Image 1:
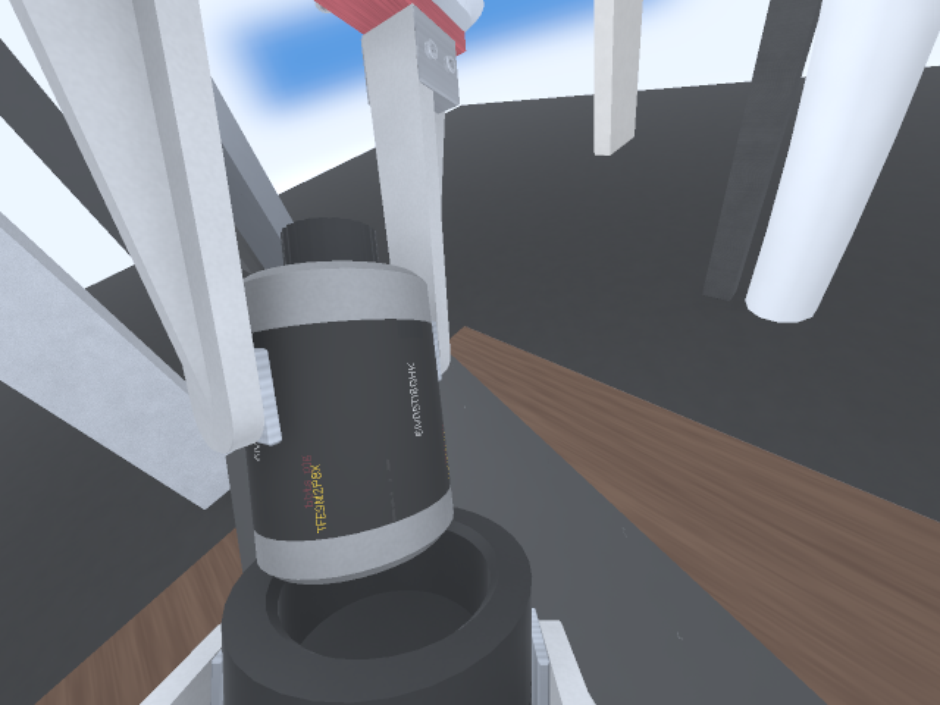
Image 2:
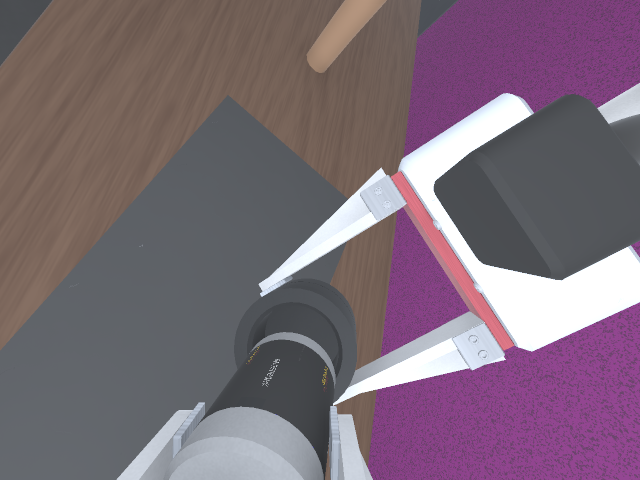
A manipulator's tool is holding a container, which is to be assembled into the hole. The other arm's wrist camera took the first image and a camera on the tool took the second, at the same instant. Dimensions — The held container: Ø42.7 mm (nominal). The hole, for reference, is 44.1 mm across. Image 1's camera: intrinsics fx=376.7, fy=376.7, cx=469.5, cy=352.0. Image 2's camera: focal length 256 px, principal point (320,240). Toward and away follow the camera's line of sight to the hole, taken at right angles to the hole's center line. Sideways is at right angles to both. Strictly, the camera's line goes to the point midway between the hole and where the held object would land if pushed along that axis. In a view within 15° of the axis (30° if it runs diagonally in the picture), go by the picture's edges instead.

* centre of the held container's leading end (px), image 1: (363,534)
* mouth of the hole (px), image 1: (389,565)
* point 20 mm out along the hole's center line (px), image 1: (388,476)
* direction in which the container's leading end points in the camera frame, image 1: [0.12, 0.99, -0.03]
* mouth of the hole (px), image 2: (293,351)
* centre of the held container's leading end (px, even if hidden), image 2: (290,372)
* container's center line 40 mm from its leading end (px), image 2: (260,451)
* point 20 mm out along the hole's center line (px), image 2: (282,370)
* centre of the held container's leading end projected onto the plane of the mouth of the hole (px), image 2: (293,368)
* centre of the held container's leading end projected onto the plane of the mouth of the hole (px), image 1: (363,553)

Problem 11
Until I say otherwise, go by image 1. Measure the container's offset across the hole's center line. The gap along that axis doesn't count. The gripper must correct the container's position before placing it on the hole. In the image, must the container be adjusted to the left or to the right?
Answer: To the right

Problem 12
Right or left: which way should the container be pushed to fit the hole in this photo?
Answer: It should be pushed to the right.

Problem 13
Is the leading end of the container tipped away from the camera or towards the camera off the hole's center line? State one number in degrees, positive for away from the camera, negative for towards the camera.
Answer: -6

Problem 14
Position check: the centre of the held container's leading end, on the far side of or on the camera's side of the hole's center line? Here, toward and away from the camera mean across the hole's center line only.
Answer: far side

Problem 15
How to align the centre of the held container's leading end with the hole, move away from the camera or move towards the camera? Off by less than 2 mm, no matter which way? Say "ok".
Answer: towards
